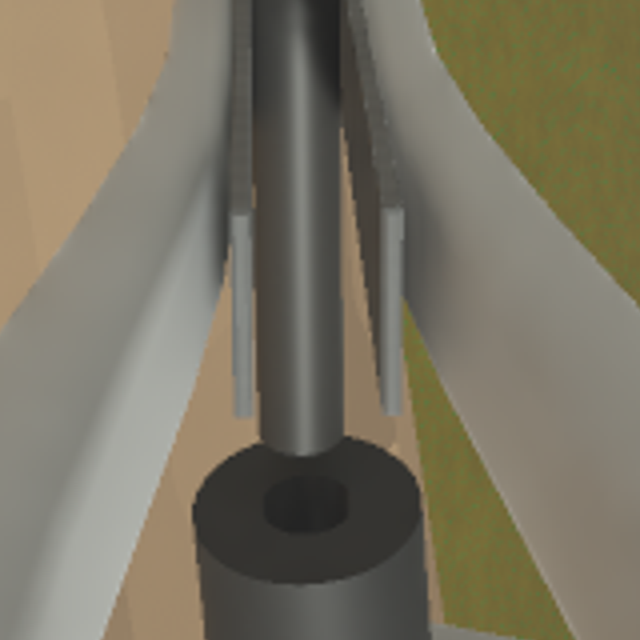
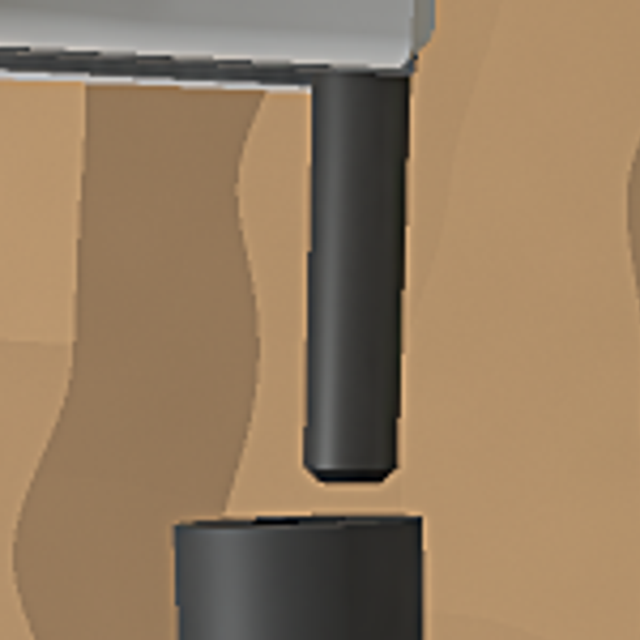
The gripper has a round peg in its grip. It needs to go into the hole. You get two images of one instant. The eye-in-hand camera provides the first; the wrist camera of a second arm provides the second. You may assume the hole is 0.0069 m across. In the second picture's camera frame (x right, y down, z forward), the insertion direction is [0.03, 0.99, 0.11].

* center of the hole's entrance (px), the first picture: (306, 503)
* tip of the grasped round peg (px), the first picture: (300, 442)
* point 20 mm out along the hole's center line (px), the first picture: (286, 268)
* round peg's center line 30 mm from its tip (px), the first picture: (296, 79)
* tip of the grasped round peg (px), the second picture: (350, 482)
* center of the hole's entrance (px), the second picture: (297, 521)
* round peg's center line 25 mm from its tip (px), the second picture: (360, 115)
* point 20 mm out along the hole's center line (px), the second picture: (289, 230)
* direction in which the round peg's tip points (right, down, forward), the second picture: [-0.02, 0.99, 0.17]
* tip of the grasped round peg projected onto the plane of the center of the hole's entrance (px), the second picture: (351, 518)
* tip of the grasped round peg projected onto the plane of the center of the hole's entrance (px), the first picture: (303, 470)
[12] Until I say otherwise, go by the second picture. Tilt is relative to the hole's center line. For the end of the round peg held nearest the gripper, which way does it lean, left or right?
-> right
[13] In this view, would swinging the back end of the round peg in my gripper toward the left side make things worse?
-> No
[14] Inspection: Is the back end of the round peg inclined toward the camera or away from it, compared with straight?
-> The back end is inclined 3° toward the camera.
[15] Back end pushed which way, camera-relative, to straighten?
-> Away from the camera.
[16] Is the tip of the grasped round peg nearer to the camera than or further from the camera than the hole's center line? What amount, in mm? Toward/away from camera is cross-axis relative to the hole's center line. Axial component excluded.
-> further, 1.3 mm
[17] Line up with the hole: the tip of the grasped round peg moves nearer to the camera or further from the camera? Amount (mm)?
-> nearer, 1.3 mm
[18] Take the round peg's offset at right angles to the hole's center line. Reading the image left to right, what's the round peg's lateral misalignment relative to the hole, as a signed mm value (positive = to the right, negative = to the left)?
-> +3.8 mm
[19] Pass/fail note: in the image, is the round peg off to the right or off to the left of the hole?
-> Off to the right
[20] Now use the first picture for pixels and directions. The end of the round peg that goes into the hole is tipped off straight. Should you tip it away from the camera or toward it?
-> away
